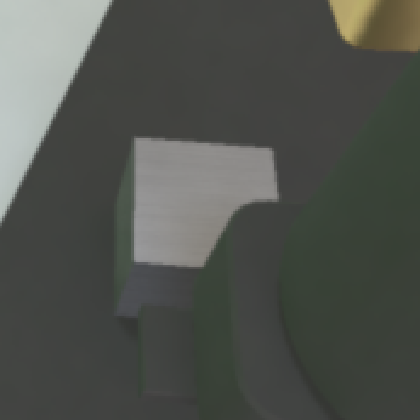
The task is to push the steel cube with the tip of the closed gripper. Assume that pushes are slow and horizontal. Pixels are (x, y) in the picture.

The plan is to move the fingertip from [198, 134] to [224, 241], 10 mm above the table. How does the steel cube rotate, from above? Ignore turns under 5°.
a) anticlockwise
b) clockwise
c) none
b
